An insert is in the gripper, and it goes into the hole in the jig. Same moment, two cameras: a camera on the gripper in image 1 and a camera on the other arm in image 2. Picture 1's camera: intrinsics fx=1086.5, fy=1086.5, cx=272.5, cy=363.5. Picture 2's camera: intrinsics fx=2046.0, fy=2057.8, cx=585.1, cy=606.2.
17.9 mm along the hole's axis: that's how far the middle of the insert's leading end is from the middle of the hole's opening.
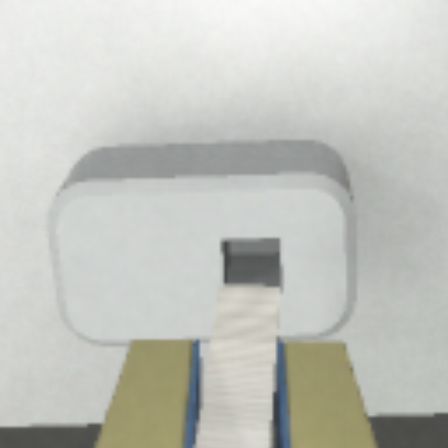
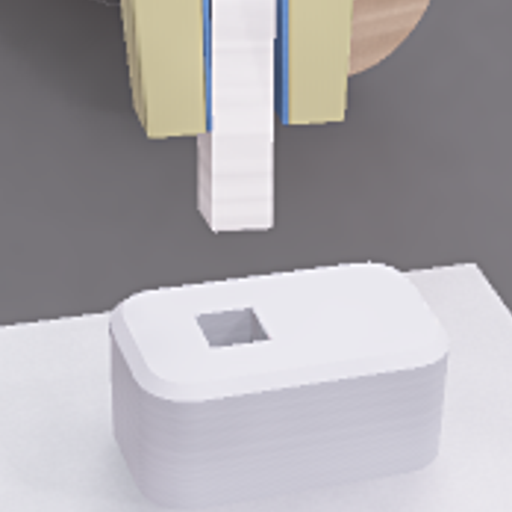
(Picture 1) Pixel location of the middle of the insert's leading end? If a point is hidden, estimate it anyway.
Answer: (249, 309)
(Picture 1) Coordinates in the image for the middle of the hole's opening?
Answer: (252, 266)
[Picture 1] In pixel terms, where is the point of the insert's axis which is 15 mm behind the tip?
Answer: (243, 374)
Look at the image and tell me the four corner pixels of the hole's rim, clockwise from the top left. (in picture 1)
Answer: (222, 240), (279, 238), (281, 292), (225, 294)
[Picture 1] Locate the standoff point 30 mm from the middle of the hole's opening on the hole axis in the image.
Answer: (247, 352)
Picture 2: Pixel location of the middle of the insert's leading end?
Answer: (234, 220)
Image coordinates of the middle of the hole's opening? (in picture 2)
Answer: (231, 326)
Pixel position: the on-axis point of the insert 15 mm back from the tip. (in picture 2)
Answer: (235, 114)
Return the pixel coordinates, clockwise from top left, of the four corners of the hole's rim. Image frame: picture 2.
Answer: (193, 313), (251, 305), (270, 338), (211, 347)
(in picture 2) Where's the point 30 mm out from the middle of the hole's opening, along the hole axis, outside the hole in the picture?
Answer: (234, 139)
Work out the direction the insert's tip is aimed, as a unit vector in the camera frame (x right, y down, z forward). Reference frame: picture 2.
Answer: [-0.09, 0.85, 0.52]
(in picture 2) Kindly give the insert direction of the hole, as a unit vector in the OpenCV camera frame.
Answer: [-0.13, 0.75, 0.65]
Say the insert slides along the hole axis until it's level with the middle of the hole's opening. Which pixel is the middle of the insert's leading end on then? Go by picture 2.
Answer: (233, 328)
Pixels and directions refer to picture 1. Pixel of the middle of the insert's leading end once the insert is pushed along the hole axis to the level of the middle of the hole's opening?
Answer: (252, 262)
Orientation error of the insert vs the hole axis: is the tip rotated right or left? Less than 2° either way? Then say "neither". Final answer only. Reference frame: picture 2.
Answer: neither
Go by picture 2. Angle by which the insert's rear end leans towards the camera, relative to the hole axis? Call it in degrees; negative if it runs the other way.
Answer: -10
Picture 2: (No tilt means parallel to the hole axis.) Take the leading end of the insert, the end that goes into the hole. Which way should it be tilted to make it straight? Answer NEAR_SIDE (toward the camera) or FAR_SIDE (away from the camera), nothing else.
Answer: FAR_SIDE
